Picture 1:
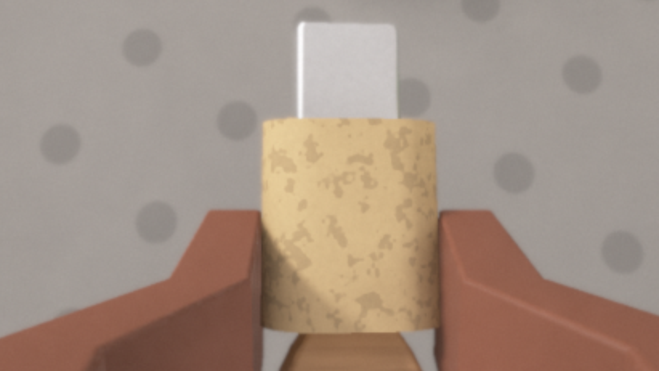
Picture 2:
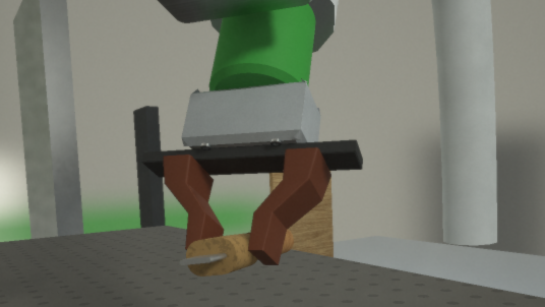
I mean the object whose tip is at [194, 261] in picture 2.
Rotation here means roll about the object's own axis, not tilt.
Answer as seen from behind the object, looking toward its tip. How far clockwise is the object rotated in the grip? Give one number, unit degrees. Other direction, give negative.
6.5
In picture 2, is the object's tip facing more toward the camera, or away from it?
toward
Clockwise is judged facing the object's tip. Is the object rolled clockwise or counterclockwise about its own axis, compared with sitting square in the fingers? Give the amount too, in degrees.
6.5° counterclockwise
